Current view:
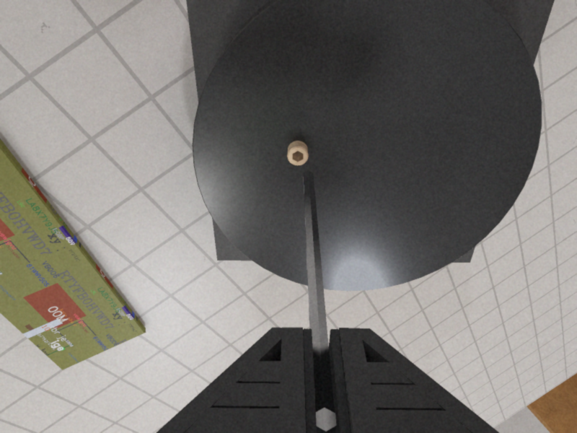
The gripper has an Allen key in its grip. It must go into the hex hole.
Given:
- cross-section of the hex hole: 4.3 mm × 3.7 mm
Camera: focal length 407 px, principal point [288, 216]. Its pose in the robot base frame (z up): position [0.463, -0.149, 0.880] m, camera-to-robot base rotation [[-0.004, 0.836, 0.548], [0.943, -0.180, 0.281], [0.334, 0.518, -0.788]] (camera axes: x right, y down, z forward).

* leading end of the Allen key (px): [308, 175]
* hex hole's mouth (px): [297, 156]
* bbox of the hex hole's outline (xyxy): [292, 151, 303, 161]
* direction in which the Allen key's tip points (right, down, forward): [0.01, -0.55, 0.83]
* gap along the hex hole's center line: 18.6 mm
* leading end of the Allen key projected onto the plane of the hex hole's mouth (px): [306, 150]

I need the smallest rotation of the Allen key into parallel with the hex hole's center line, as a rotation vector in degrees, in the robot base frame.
[0, 0, 0]

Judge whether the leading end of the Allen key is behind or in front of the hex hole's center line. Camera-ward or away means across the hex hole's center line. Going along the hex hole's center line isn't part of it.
in front

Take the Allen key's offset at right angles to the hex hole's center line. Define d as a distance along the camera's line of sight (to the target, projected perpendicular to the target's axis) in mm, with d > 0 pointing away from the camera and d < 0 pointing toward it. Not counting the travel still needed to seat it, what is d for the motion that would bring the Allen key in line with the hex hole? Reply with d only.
2.2

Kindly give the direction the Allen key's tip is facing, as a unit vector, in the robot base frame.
[0.00, 0.34, -0.94]

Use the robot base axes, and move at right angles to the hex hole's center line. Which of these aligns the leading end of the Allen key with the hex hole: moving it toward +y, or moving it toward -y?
-y

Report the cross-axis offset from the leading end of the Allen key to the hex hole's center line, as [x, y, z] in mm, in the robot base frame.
[2.4, -2.8, -1.0]

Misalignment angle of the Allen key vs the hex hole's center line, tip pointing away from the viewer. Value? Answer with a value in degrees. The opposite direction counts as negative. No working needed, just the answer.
0
